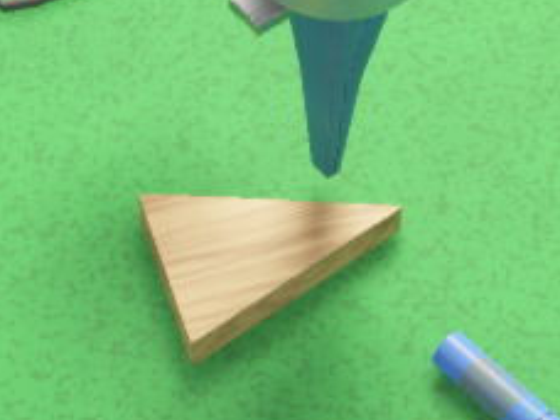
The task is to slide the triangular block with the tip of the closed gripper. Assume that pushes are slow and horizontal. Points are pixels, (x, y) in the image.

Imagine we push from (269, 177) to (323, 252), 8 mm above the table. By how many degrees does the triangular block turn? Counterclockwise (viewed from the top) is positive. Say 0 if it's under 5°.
-28
